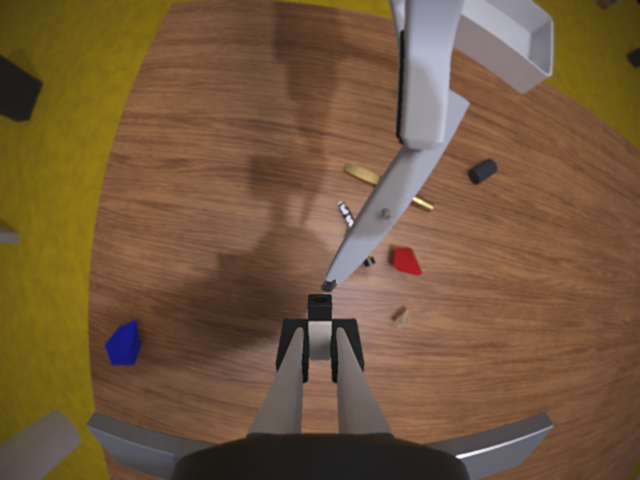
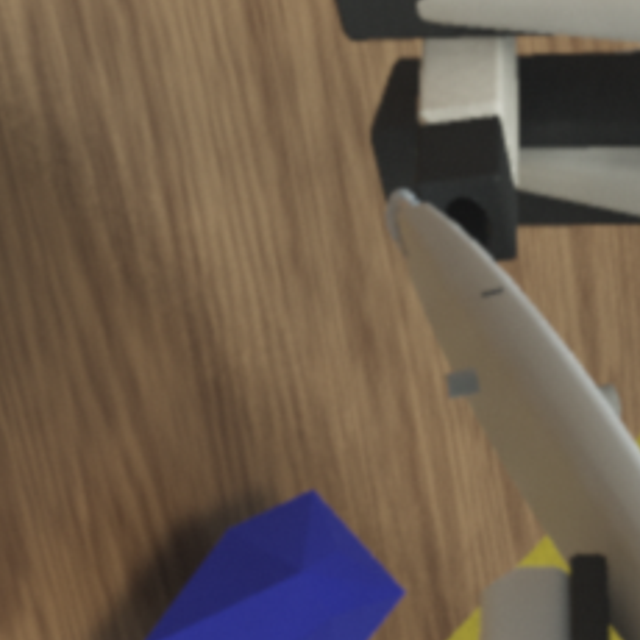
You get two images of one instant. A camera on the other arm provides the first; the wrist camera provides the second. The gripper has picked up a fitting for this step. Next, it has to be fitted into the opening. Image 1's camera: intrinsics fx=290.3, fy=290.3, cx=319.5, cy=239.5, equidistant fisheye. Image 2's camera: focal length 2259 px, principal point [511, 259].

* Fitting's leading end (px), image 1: [326, 289]
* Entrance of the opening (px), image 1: [320, 299]
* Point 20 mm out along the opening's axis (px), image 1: [320, 248]
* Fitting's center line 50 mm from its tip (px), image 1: [405, 176]
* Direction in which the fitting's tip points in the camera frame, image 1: [-0.35, 0.63, 0.70]
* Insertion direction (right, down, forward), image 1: [0.00, 0.86, 0.50]
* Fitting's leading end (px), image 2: [404, 218]
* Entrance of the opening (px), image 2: [466, 226]
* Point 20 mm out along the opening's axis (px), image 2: [461, 423]
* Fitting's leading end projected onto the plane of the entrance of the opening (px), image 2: [404, 210]
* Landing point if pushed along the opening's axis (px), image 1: [326, 291]

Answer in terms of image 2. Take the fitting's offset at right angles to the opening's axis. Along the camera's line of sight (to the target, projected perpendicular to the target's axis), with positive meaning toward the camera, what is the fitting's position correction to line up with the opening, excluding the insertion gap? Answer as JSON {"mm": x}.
{"mm": -1.2}

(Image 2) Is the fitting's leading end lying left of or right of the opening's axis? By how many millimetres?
Left, 4.4 mm

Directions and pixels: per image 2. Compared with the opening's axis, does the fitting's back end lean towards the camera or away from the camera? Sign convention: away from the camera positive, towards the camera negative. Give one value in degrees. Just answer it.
-24.1

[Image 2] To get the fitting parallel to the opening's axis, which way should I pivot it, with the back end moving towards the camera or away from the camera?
Away

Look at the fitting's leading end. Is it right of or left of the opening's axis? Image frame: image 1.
Right
